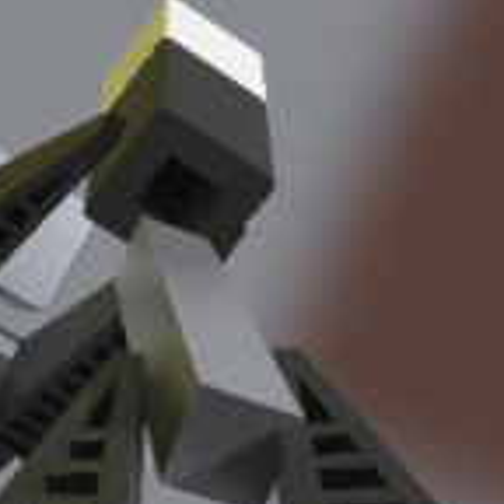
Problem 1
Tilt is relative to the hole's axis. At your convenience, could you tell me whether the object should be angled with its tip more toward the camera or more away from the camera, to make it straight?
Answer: Toward
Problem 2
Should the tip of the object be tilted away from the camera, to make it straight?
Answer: No
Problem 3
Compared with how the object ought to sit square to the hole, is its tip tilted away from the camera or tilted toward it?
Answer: Away from the camera
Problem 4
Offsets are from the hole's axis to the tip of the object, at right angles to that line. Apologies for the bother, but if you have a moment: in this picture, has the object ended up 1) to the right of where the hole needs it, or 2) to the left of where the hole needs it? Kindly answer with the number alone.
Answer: 2
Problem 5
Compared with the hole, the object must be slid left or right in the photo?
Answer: Right
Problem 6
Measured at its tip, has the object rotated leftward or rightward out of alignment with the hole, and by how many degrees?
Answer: Leftward, 6°
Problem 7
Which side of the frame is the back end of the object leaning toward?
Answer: Right
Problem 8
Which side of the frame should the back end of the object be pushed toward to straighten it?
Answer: Left
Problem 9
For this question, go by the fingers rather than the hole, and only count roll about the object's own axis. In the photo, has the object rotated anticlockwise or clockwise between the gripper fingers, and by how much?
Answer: It has rotated 23° clockwise between the fingers.
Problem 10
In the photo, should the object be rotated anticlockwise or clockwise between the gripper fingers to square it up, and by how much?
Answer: It should be rotated 23° anticlockwise between the fingers.
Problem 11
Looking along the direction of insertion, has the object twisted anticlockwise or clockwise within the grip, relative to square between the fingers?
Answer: clockwise
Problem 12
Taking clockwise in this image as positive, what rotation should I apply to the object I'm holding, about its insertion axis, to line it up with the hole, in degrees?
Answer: +13°
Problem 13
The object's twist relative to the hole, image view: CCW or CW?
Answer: CCW
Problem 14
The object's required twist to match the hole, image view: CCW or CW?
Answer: CW
